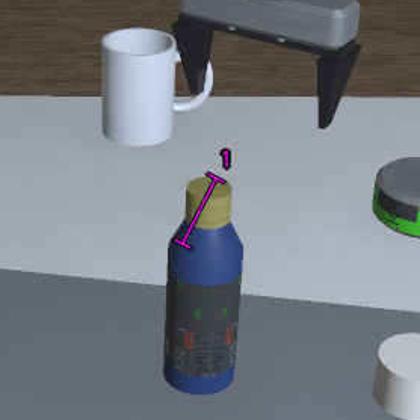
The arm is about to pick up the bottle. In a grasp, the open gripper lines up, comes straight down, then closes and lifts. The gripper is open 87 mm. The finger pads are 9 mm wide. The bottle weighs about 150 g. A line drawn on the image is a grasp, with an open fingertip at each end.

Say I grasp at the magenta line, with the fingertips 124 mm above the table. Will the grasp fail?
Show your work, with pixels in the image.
Open fingertips: (182, 243) and (215, 178)
Way in: clear.
The fingers overlap it by 17 mm from their tips.
Width at the pads: 27 mm
Once gripped, the pads press on it about 5° from head-on.
Weight: about 150 g
Center of mass: (202, 297), 5 mm horizontally from the middle of where it's gripped
The pads can hold that.
Answer: No.
